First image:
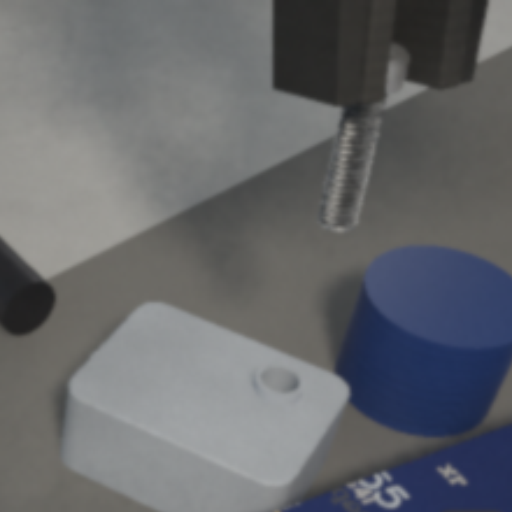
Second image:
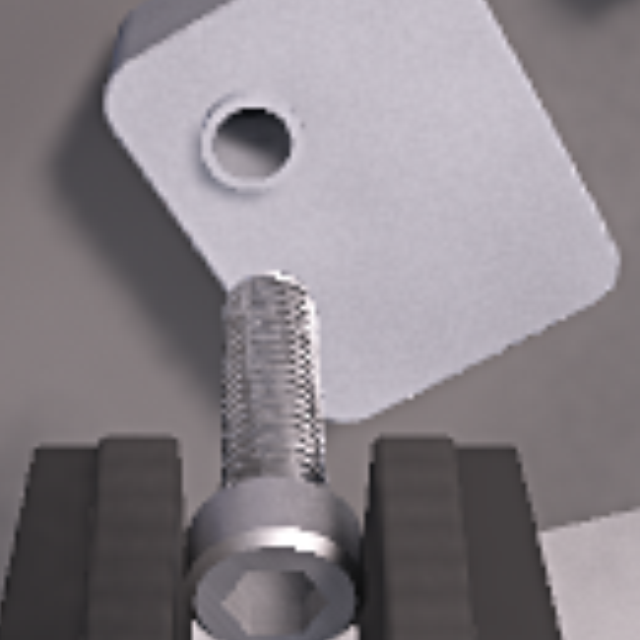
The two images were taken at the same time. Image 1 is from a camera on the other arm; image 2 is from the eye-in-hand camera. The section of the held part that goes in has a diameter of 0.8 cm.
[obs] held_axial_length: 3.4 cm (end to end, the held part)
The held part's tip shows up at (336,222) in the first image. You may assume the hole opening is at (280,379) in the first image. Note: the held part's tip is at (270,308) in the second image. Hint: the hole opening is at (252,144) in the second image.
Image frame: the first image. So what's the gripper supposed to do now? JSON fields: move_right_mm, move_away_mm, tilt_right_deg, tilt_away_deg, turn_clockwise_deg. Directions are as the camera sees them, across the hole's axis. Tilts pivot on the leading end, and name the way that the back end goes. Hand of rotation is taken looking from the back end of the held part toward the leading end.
{"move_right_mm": -1.7, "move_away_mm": 2.8, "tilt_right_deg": 4, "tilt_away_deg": -5, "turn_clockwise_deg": 0}
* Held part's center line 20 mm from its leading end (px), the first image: (358,125)
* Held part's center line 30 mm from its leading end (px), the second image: (274,560)
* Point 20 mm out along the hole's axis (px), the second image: (255,220)
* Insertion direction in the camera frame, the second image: [-0.04, -0.59, 0.80]
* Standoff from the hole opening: 44.0 mm
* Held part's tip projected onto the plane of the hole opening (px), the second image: (259,118)
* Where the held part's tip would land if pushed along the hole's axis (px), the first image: (285,389)
